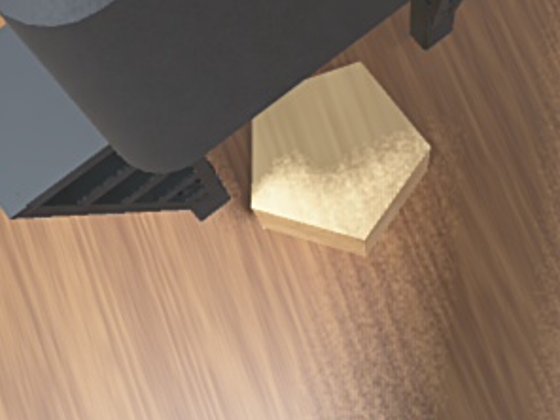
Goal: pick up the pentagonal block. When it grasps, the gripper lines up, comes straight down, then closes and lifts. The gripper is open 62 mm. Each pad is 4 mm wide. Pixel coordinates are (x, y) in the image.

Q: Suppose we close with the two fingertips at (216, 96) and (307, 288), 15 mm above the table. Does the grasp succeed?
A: No
